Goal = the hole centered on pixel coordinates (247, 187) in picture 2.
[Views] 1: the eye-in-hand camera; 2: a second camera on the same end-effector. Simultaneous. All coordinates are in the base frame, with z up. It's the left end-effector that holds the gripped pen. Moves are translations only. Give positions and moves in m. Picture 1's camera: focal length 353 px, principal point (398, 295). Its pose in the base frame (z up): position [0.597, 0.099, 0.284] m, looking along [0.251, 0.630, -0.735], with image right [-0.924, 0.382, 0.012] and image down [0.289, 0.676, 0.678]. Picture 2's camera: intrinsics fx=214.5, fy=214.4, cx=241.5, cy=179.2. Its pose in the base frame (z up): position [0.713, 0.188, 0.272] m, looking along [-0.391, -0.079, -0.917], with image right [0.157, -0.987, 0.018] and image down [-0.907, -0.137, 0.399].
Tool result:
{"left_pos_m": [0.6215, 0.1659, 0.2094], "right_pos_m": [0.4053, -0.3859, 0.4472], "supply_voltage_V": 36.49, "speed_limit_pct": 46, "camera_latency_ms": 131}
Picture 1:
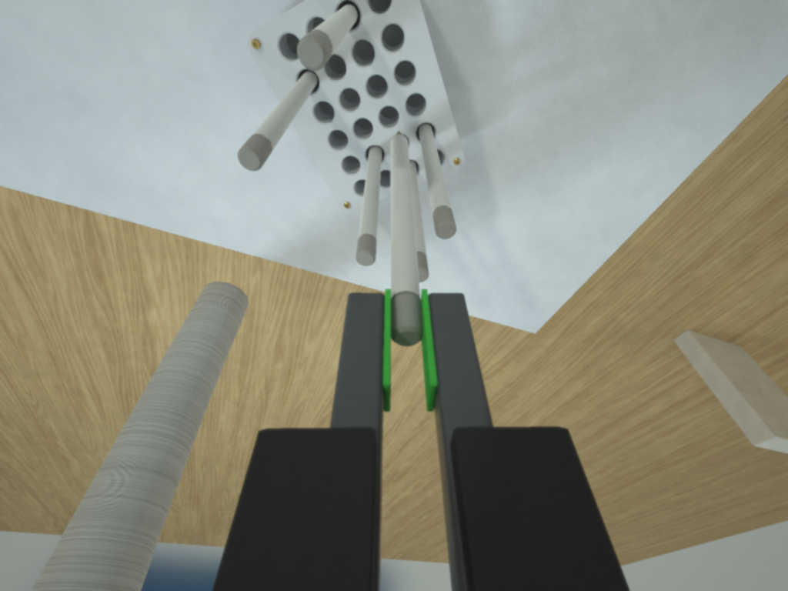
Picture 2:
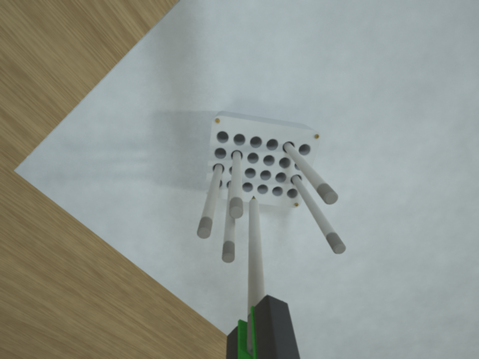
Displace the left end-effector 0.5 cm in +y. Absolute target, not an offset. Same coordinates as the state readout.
[0.6215, 0.1709, 0.2094]
